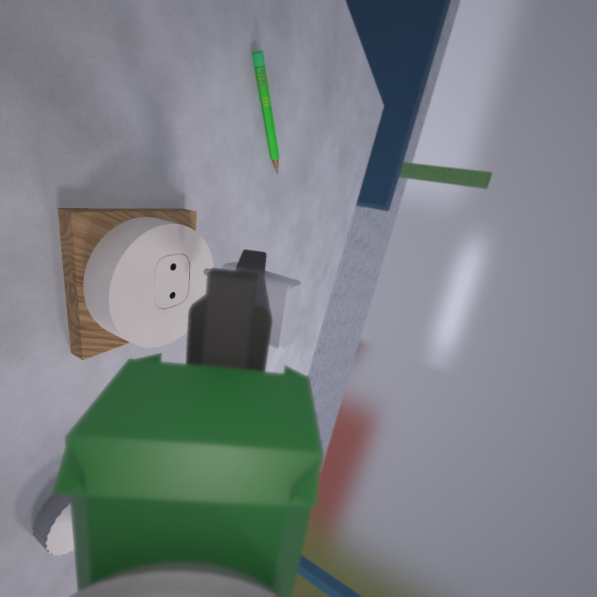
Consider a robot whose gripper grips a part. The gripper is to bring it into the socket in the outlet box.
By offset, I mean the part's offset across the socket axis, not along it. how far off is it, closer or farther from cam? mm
farther, 9.5 mm
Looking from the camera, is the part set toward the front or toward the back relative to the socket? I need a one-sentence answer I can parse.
It is set toward the back.
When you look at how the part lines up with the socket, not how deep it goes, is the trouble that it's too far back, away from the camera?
Yes
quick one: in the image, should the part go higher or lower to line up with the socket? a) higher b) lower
b
